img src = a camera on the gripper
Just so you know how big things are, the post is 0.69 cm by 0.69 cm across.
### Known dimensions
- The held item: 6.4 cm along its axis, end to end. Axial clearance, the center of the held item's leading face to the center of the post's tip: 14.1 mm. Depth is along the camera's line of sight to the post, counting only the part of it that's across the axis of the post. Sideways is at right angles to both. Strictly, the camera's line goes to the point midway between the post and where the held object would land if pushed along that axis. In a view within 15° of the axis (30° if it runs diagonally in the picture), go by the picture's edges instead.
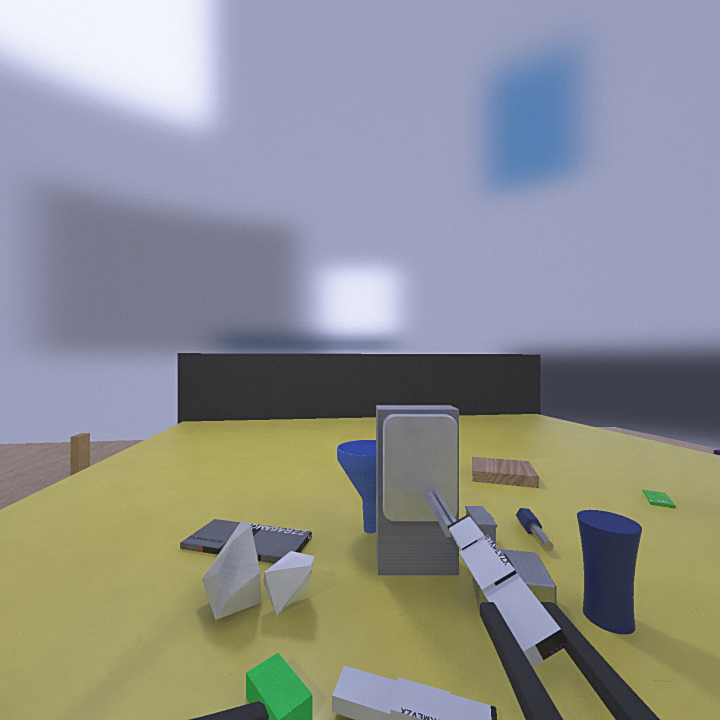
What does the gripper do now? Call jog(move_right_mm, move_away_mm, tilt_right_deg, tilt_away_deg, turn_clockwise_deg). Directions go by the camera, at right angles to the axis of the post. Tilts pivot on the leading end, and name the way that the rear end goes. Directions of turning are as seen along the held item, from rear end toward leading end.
jog(-4.7, 5.7, -1, -9, 30)
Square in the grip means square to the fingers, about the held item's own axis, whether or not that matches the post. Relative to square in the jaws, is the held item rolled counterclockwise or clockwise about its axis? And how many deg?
29° counterclockwise
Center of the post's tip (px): (452, 530)
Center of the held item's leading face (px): (462, 529)
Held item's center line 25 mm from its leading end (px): (486, 564)
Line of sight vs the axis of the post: 29°
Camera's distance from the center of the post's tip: 21.6 cm
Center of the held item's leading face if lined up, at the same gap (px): (460, 544)
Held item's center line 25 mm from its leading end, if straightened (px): (480, 557)
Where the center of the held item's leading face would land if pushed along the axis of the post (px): (454, 517)
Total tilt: 9°
